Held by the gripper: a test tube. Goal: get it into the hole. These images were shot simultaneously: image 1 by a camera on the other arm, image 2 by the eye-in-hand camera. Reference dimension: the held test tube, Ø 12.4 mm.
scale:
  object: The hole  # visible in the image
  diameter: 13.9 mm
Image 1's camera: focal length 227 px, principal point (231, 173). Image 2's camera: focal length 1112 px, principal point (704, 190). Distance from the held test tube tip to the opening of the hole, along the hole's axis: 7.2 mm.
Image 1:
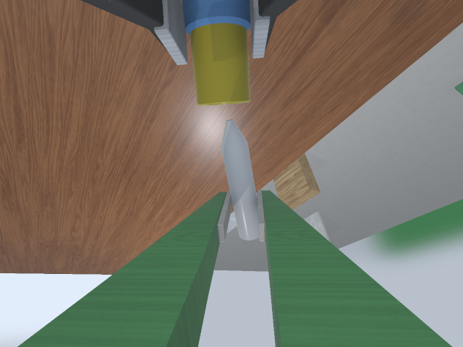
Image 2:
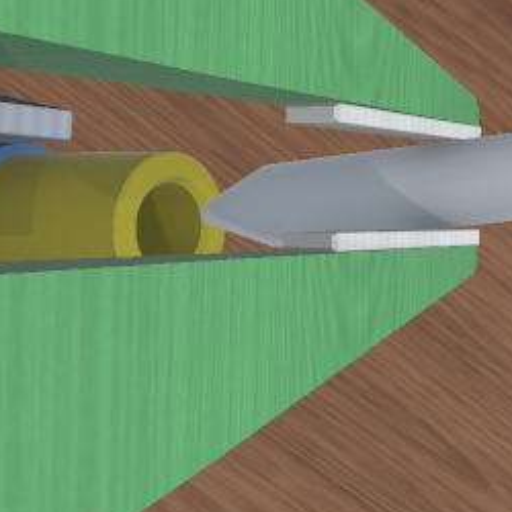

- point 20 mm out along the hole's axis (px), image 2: (286, 228)
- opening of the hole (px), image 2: (174, 227)
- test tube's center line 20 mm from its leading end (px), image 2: (326, 199)
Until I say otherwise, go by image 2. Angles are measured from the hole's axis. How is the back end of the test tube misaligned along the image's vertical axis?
Tilted up
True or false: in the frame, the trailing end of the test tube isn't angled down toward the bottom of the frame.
True
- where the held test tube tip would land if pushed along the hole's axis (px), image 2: (169, 213)
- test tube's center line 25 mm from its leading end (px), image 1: (239, 172)
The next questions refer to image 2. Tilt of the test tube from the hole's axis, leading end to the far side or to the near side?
near side
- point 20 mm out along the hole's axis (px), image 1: (227, 148)
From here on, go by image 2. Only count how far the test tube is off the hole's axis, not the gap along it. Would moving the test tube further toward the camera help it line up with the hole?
No
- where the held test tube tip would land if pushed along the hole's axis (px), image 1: (228, 103)
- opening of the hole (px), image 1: (223, 103)
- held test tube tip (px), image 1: (229, 120)
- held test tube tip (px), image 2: (208, 213)
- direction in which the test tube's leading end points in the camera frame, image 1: [-0.19, -0.93, -0.31]
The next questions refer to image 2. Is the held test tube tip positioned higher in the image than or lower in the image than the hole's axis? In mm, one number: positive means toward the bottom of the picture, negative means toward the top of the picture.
-2.1
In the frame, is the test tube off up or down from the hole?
up
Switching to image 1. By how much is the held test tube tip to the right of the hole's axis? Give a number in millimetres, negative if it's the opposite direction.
2.0
